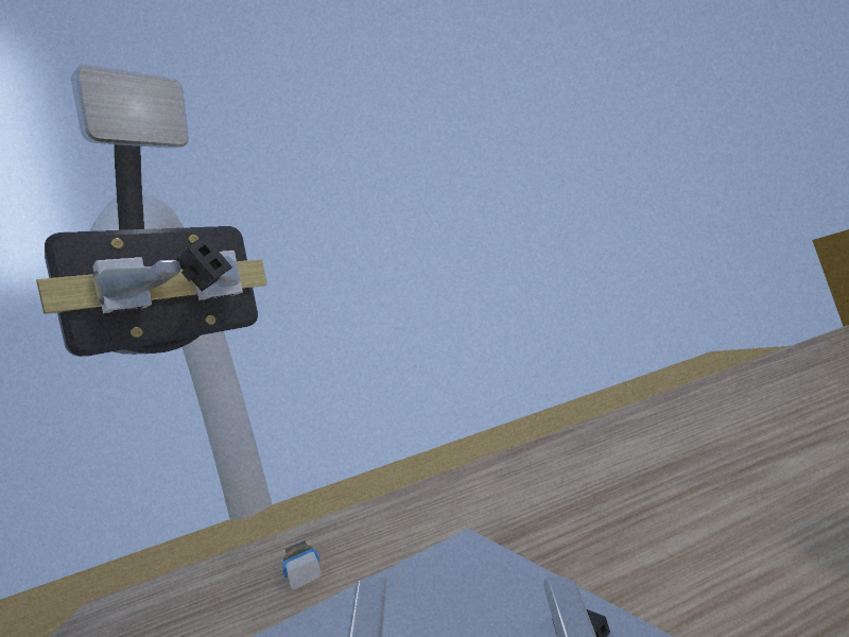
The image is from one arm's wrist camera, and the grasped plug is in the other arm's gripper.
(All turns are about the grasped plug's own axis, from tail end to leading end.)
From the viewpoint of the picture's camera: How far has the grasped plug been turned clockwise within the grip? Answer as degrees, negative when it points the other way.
-28

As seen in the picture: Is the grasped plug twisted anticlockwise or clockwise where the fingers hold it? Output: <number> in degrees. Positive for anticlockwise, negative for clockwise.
28

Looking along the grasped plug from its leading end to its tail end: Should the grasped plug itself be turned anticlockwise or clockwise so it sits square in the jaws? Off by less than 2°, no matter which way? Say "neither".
clockwise

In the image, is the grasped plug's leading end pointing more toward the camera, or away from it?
toward
